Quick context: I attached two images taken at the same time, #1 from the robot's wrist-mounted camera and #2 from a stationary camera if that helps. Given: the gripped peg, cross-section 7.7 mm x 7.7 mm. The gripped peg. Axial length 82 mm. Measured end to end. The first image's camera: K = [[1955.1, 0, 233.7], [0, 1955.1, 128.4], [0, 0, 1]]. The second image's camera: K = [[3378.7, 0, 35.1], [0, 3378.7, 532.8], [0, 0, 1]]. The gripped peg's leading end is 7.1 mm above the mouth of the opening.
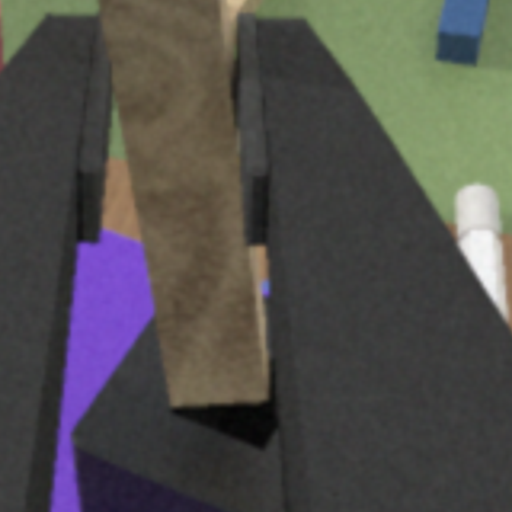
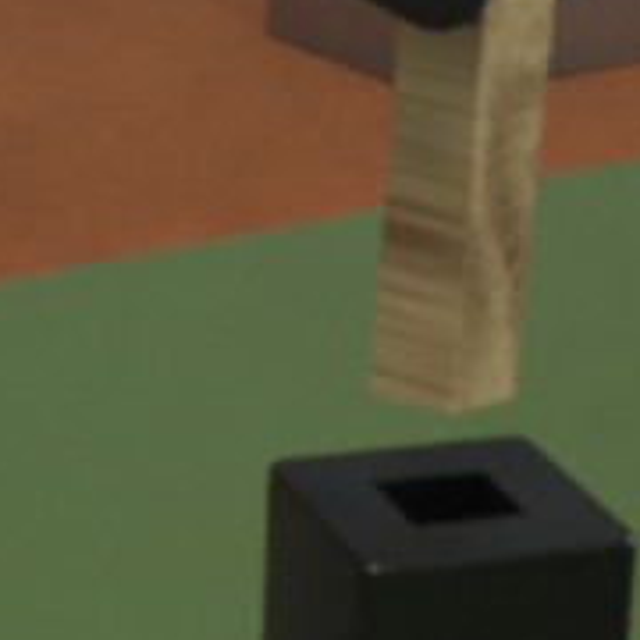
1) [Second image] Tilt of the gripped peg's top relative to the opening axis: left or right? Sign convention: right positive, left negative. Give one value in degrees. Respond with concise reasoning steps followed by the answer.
Tip at (441, 393)
20 mm back along its center line: (465, 129)
If it were straight, that would be at (456, 134)
The difference has a component of 9.3 px right
At about 13.94 px/mm, that's 9.3 / 13.94 = 0.7 mm
Its top leans asin(0.7 / 20) = 2° that way, so its tip points left
=> +2
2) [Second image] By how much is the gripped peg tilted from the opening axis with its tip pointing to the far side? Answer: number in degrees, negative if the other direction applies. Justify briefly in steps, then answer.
If it were straight, the gripped peg would be seen about 69° from end-on
It's seen about 73° from end-on
Its top leans 73 - 69 = 4° to the far side, so its tip points to the near side
=> -4
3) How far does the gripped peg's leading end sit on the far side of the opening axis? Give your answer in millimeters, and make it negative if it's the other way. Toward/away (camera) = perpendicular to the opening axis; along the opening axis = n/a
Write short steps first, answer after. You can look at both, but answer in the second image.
The second image: tip at (441, 393), opening at (448, 497)
The first image: tip at (219, 364), opening at (240, 392)
Let g be the gap along the axis, d the offset away from the second image's camera, and s the offset to the right in the second image
s ≈ -1.0 mm
In the second image it looks 7.7 mm out along the axis: 0.92 g + 0.38 d = 7.7
In the first image it looks -1.7 mm across the axis (right is positive): -0.78 d - 0.63 s = -1.7
Solving: g = 7.1 mm, d = 3.0 mm
=> +3.0
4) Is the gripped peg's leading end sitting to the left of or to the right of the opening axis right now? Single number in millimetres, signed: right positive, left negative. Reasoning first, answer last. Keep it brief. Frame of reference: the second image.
Tip at (441, 393), opening at (448, 497)
Gap along the axis ≈ 7.1 mm
Pushed straight in, it lands at (436, 481)
Its miss has a component of 13.5 px left
Scale that way ≈ 13.46 px/mm
Offset = 13.5 / 13.46 = 1.0 mm
=> -1.0
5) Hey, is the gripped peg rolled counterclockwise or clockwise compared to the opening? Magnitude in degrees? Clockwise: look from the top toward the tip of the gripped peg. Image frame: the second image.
counterclockwise, 28 degrees
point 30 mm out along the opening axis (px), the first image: (236, 140)
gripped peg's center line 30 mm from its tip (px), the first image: (180, 101)
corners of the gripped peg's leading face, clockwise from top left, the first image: (172, 329), (265, 324), (267, 400), (171, 406)
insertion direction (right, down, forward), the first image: [0.01, 0.71, 0.70]
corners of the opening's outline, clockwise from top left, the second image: (372, 481), (480, 470), (526, 513), (415, 525)
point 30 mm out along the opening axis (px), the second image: (471, 107)
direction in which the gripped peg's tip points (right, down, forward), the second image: [-0.05, 0.94, 0.34]
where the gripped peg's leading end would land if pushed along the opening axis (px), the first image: (220, 418)
